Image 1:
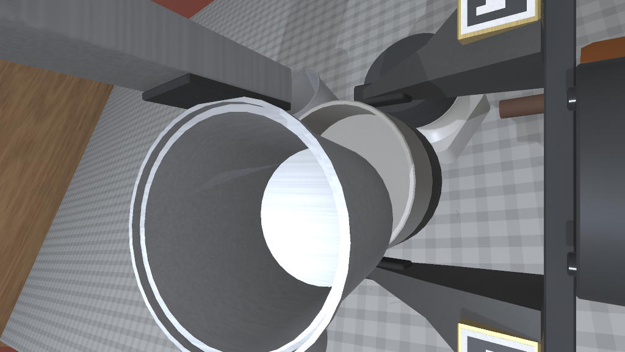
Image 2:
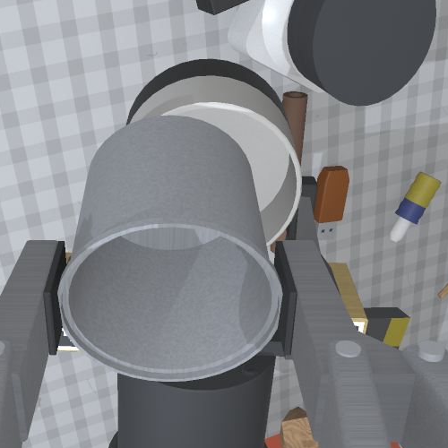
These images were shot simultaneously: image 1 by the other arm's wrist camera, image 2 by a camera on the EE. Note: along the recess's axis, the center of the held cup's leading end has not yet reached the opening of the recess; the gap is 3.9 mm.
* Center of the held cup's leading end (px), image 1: (320, 215)
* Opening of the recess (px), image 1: (333, 181)
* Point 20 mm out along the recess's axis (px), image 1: (297, 181)
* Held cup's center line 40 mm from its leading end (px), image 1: (244, 228)
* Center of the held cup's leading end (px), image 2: (170, 188)
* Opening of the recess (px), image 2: (208, 191)
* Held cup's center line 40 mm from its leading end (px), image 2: (170, 288)
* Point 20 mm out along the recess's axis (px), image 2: (210, 228)
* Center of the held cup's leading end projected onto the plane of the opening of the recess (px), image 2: (170, 181)
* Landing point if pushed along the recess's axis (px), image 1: (326, 214)

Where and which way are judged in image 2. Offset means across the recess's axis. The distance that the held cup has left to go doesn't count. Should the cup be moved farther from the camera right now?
Yes

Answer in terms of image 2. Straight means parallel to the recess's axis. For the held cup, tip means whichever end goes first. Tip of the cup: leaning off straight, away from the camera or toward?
Toward

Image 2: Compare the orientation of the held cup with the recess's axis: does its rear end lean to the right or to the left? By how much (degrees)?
Right, 1 deg

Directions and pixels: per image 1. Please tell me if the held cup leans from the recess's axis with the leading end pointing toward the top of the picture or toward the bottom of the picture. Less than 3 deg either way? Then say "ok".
ok
